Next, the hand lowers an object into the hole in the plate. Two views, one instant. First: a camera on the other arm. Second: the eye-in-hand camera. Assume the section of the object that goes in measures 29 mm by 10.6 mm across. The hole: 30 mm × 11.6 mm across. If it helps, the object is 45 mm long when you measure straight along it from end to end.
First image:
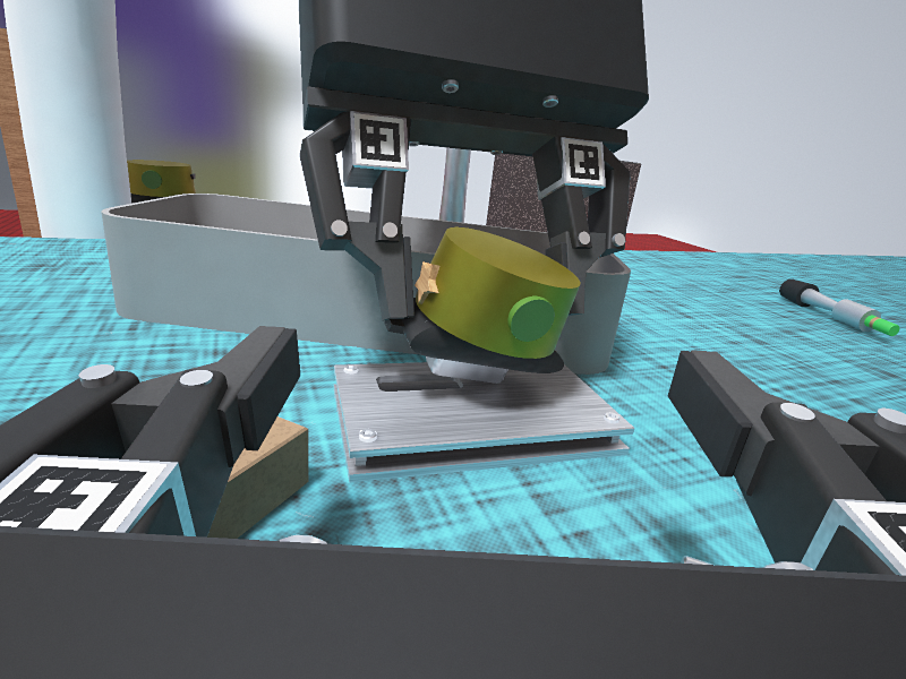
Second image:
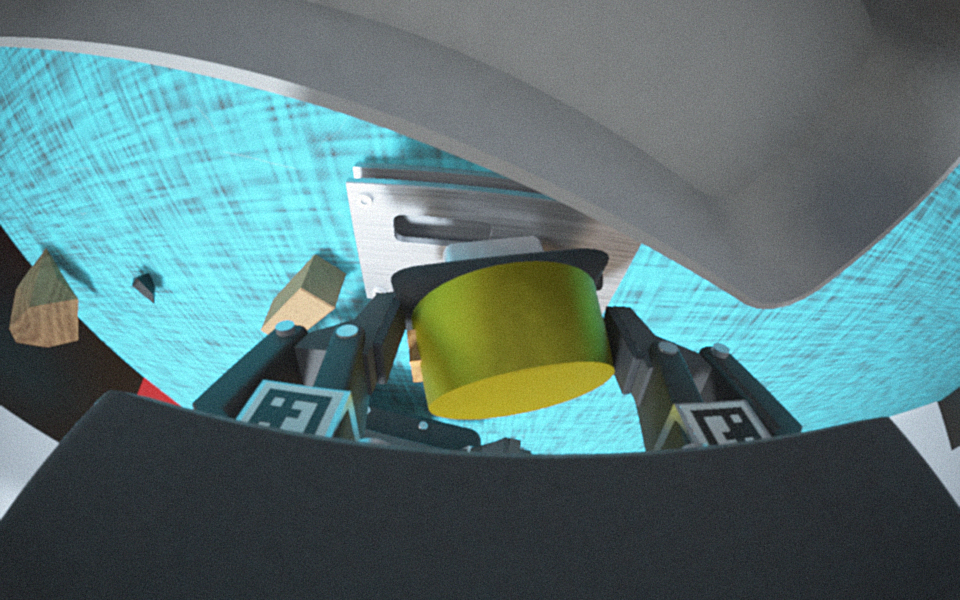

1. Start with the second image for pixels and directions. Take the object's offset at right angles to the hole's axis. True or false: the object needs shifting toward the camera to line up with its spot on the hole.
True
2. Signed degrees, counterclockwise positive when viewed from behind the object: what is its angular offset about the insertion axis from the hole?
+3
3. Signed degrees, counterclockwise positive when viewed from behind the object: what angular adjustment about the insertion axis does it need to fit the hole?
-3
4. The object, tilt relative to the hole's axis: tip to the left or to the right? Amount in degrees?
Left, 13 degrees
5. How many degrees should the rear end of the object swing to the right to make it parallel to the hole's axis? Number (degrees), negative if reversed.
-13
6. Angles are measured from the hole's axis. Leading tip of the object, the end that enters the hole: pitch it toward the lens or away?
Away
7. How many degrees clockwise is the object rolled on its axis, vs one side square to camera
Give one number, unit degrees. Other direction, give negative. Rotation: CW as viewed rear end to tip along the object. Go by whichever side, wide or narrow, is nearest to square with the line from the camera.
12
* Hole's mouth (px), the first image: (420, 382)
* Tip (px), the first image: (464, 371)
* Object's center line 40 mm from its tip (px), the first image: (507, 270)
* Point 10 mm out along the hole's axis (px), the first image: (422, 356)
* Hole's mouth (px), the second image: (441, 232)
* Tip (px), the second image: (491, 250)
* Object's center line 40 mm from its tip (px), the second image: (519, 377)
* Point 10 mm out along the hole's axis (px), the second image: (437, 255)
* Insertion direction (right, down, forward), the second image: [0.04, -0.79, 0.61]
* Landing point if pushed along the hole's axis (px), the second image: (491, 240)
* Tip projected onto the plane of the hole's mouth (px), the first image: (462, 382)
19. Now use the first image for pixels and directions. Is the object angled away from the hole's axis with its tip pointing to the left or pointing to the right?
Left
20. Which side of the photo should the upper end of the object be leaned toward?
The left.
